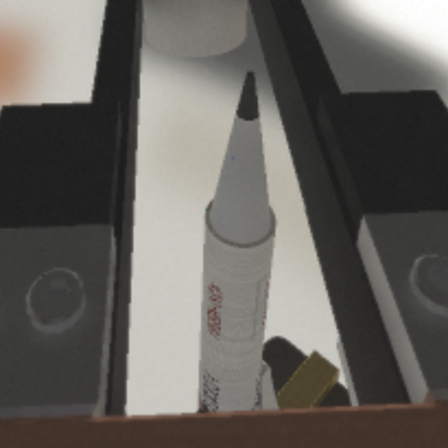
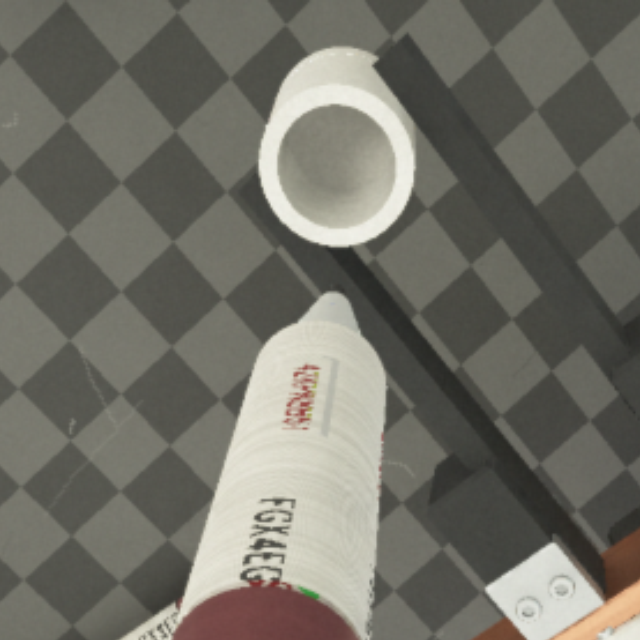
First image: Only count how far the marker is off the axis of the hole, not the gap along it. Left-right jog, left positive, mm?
13.3 mm
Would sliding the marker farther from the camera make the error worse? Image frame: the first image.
No
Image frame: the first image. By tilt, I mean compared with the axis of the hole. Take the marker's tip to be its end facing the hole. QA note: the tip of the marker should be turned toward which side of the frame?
Left
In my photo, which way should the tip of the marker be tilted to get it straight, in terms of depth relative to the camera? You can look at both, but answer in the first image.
Away from the camera
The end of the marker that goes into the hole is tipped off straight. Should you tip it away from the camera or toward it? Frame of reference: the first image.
away
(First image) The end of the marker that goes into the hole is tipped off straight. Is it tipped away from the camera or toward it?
toward
